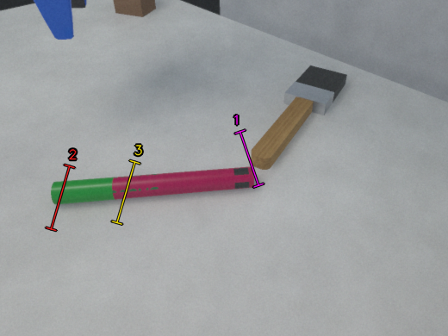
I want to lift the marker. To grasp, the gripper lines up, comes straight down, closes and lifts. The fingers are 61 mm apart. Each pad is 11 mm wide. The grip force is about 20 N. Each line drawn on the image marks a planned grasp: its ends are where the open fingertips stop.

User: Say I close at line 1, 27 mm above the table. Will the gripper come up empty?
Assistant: Yes
